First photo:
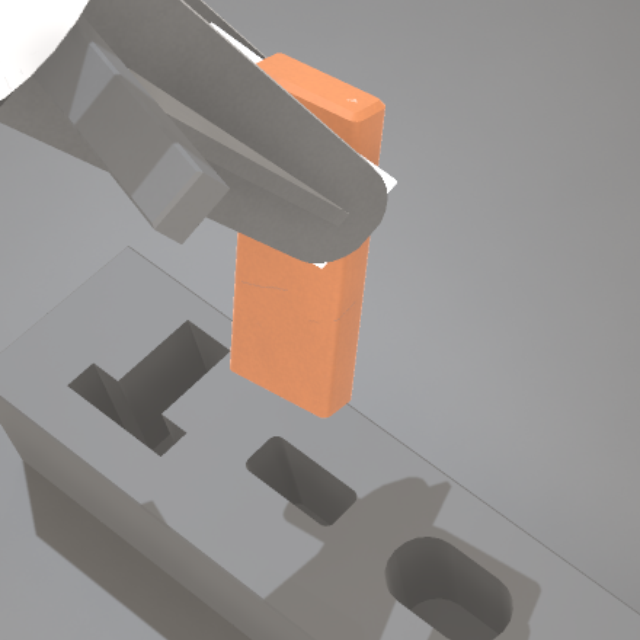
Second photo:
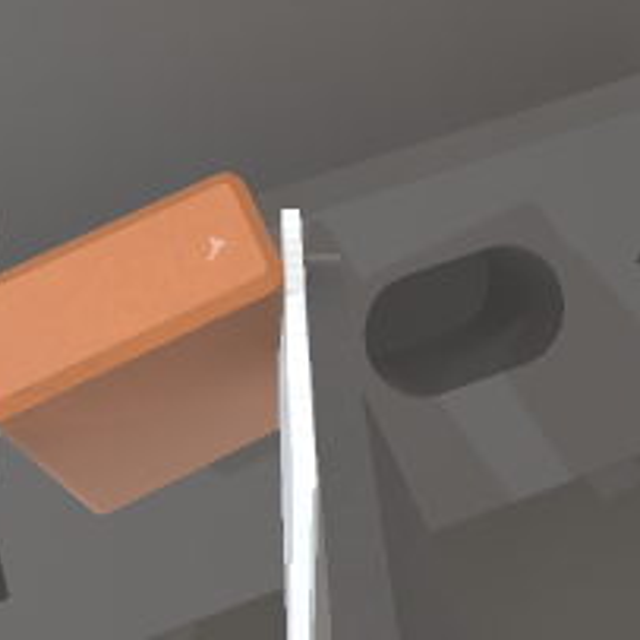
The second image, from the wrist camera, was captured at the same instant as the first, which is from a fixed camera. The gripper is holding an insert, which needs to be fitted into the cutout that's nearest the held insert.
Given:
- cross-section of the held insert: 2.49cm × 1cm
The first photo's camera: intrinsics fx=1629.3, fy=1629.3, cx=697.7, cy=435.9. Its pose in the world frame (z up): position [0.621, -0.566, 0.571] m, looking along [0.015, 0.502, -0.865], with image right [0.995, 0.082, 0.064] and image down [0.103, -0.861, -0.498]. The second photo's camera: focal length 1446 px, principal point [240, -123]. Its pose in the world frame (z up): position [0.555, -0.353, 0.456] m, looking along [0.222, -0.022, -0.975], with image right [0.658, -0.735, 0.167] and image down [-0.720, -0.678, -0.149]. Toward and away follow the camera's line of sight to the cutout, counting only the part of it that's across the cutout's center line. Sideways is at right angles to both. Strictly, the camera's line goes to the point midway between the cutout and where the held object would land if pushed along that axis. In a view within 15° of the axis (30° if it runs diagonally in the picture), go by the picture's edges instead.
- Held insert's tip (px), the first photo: [290, 387]
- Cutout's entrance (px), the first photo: [301, 480]
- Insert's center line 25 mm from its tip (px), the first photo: [298, 288]
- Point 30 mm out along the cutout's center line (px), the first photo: [279, 410]
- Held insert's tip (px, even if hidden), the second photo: [177, 430]
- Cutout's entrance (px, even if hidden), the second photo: [181, 417]
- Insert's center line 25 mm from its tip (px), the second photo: [160, 393]
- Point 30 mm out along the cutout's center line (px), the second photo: [213, 472]
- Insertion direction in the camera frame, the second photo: [-0.17, 0.15, 0.97]
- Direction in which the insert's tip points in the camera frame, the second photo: [0.03, 0.48, 0.88]
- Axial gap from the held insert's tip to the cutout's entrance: 0.029 m
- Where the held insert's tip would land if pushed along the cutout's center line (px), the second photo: [151, 382]
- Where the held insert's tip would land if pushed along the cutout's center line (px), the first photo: [310, 456]
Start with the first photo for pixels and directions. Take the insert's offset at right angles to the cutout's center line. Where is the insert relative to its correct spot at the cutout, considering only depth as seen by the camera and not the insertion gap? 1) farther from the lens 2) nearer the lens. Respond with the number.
1
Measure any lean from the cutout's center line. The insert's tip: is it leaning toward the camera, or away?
toward
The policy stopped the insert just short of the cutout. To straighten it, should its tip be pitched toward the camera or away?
Its tip should be pitched away from the camera.
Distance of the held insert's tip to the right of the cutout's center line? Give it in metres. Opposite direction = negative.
0.003
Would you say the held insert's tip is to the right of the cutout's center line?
Yes
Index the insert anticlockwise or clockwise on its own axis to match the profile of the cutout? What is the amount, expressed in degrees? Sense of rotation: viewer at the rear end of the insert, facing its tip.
7 deg clockwise
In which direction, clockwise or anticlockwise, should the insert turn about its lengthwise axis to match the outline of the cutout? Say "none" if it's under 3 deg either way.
Clockwise
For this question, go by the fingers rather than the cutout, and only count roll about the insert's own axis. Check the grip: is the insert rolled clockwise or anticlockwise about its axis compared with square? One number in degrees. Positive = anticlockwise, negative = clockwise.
25
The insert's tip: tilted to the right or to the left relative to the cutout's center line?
Left
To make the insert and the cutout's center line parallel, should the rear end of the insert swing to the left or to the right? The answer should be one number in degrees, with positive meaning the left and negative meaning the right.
16
